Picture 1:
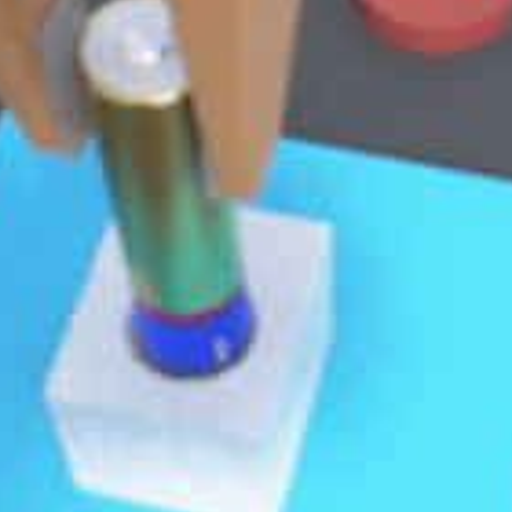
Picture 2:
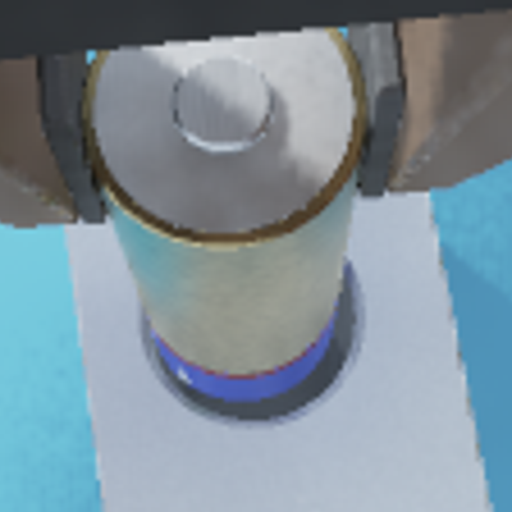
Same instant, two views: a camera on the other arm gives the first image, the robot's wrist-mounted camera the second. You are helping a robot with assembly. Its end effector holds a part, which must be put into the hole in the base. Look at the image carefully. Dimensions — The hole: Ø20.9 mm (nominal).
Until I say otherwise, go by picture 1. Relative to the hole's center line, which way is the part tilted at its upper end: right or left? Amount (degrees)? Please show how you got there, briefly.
Lower end at (194, 321)
50 mm back along its center line: (160, 123)
If it were straight, that would be at (161, 123)
The difference has a component of 0.2 px left
At about 7.43 px/mm, that's 0.2 / 7.43 = 0.0 mm
Its upper end leans asin(0.0 / 50) = 0° that way
So: 0 degrees
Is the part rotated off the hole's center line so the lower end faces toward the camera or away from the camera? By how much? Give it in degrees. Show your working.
Lower end at (194, 321)
50 mm back along its center line: (160, 123)
If it were straight, that would be at (161, 123)
The difference has a component of 0.1 px away from the camera
At about 5.74 px/mm, that's 0.1 / 5.74 = 0.0 mm
Its upper end leans asin(0.0 / 50) = 0° that way
So: 0 degrees
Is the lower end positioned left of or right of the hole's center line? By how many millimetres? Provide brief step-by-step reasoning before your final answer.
Lower end at (194, 321), hole at (191, 324)
Gap along the axis ≈ 1.8 mm
Pushed straight in, it lands at (195, 327)
Its miss has a component of 3.7 px right
Scale that way ≈ 6.04 px/mm
Offset = 3.7 / 6.04 = 0.6 mm
So: 0.6 mm right
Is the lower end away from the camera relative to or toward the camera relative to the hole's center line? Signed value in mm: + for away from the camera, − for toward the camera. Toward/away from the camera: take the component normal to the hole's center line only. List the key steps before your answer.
Lower end at (194, 321), hole at (191, 324)
Gap along the axis ≈ 1.8 mm
Pushed straight in, it lands at (195, 327)
Its miss has a component of 3.5 px toward the camera
Scale that way ≈ 5.06 px/mm
Offset = 3.5 / 5.06 = 0.7 mm
So: -0.7
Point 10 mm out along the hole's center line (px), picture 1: (185, 291)
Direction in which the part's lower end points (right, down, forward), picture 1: [-0.01, 0.49, 0.87]
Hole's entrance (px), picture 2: (251, 315)
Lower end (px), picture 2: (242, 309)
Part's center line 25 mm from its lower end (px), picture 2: (236, 252)
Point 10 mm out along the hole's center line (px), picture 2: (249, 295)
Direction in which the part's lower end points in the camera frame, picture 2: [0.09, 0.25, 0.96]
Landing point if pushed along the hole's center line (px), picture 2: (242, 313)
